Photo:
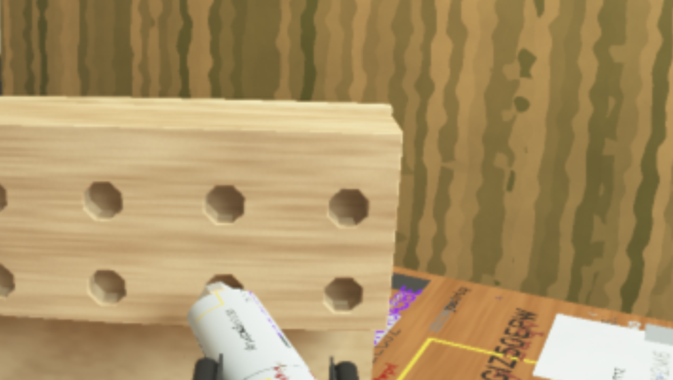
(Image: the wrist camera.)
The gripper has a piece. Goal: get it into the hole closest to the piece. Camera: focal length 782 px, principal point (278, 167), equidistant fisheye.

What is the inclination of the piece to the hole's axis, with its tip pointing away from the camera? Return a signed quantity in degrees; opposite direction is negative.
5
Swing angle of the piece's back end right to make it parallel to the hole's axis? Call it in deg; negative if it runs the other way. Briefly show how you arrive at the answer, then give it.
Tip at (215, 298)
30 mm back along its center line: (248, 352)
If it were straight, that would be at (205, 359)
The difference has a component of 41.5 px right
At about 4.71 px/mm, that's 41.5 / 4.71 = 8.8 mm
Its back end leans asin(8.8 / 30) = 17° that way, so its tip points left
Answer: -17
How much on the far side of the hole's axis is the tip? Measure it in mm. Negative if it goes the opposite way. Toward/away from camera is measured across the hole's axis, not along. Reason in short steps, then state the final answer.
Tip at (215, 298), hole at (223, 292)
Gap along the axis ≈ 12.1 mm
Pushed straight in, it lands at (219, 278)
Its miss has a component of 13.0 px closer to the camera
Scale that way ≈ 3.44 px/mm
Offset = 13.0 / 3.44 = 3.8 mm
Answer: -3.8
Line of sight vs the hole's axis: 26 degrees
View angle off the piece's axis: 27 degrees
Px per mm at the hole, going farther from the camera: 3.4
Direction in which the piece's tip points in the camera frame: [-0.30, -0.23, 0.92]
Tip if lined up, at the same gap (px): (220, 313)
